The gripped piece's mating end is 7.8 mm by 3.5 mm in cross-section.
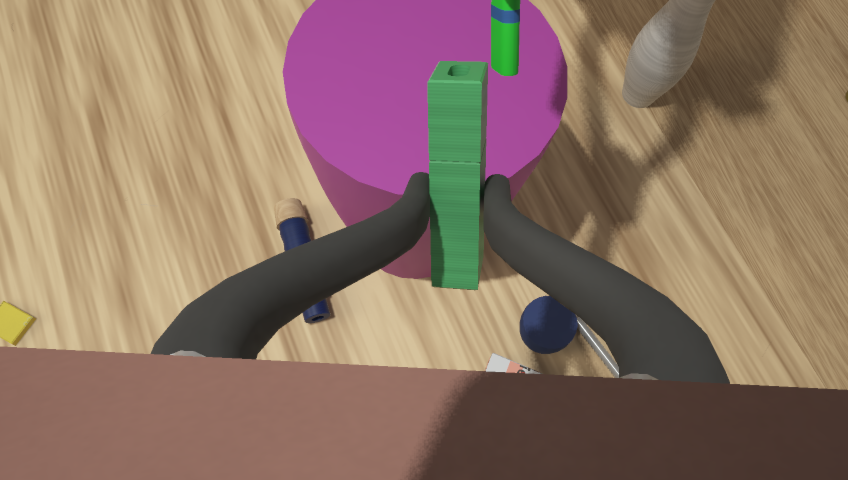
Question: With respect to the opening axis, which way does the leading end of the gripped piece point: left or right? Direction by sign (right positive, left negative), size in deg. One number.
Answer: 1

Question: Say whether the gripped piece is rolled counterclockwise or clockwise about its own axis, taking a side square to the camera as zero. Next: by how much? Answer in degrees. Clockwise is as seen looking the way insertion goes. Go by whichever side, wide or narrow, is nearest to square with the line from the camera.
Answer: Counterclockwise, 23°

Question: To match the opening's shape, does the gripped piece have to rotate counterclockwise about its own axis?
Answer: No

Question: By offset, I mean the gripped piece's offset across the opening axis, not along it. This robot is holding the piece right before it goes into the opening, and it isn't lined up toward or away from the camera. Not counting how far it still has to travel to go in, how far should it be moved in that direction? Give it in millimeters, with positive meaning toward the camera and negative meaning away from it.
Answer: -1.1 mm

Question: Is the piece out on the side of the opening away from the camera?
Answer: No

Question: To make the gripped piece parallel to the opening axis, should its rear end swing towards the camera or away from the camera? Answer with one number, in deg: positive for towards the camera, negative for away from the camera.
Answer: -2
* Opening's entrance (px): [459, 70]
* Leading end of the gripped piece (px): [504, 70]
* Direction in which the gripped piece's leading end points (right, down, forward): [0.05, 0.86, 0.51]

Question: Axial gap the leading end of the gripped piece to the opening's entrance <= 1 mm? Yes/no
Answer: Yes
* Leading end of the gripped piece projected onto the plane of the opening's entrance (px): [504, 71]
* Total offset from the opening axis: 8.8 mm
